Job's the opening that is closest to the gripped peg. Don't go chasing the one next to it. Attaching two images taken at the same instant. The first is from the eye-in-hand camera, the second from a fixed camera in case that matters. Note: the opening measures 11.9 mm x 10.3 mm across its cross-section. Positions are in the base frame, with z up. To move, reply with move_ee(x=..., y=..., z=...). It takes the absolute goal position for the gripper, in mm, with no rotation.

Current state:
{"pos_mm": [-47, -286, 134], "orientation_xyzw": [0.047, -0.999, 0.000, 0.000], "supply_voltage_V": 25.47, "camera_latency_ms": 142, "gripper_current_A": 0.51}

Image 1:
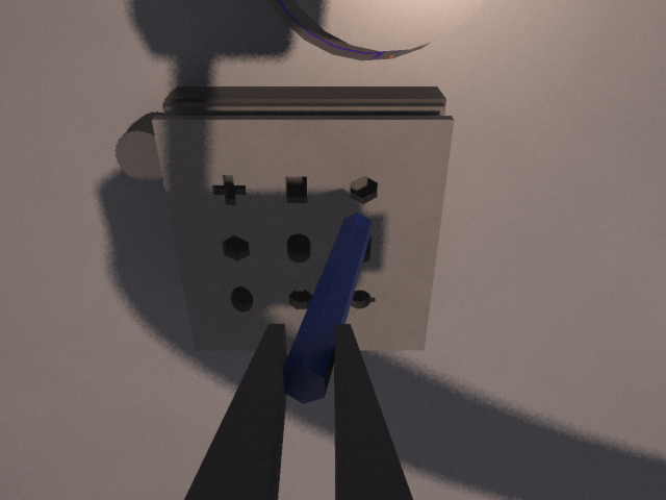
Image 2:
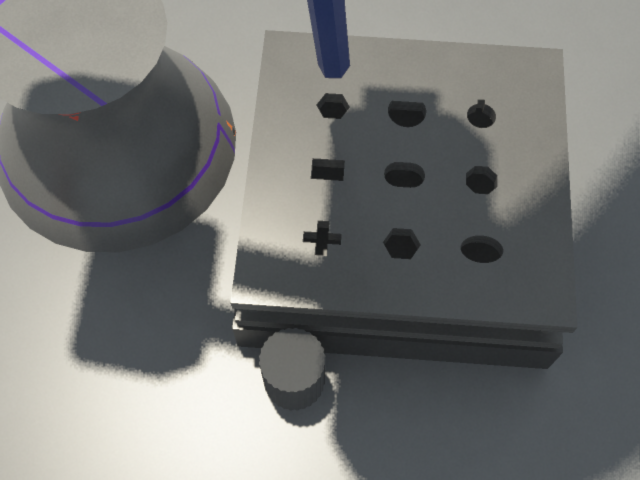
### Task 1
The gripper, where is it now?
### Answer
[-47, -286, 134]
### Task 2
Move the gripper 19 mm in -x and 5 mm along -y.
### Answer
move_ee(x=-66, y=-291, z=134)
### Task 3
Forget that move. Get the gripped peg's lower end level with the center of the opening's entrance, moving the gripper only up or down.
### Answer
move_ee(x=-47, y=-286, z=106)
